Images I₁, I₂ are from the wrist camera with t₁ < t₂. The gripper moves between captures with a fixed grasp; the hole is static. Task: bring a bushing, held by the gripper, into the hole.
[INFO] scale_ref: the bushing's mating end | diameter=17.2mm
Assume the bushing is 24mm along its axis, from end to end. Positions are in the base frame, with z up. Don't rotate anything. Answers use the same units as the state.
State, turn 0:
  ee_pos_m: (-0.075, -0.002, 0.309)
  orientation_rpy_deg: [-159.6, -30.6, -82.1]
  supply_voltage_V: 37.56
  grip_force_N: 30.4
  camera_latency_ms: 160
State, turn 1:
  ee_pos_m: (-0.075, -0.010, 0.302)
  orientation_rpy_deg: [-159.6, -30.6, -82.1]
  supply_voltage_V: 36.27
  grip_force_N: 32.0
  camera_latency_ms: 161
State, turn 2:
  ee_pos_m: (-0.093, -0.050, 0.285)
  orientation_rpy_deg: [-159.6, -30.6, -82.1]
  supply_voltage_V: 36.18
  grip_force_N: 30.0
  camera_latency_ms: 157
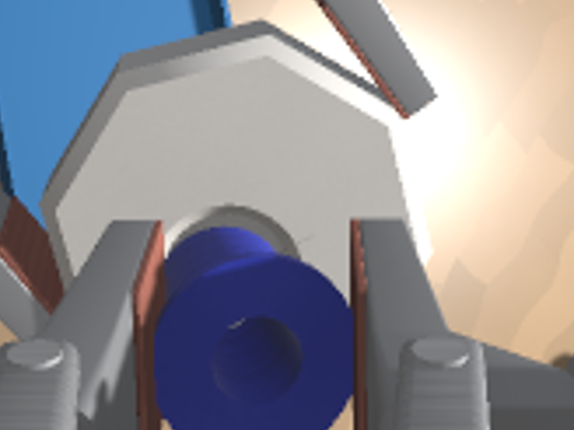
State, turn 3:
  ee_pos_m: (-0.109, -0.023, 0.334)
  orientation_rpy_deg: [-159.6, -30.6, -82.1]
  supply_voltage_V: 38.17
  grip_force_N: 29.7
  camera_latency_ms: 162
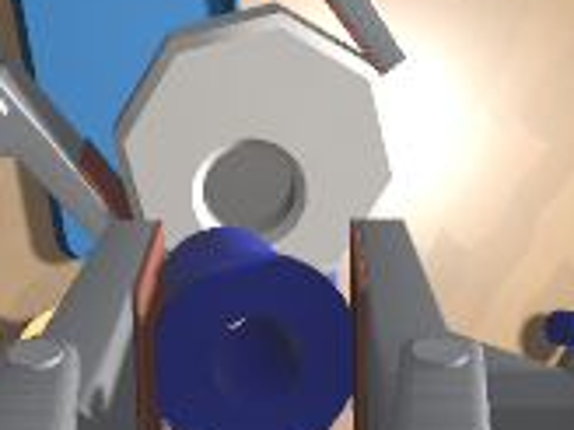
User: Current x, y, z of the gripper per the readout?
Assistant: (-0.109, -0.023, 0.334)
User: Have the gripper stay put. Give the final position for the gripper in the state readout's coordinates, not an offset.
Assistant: (-0.109, -0.023, 0.334)
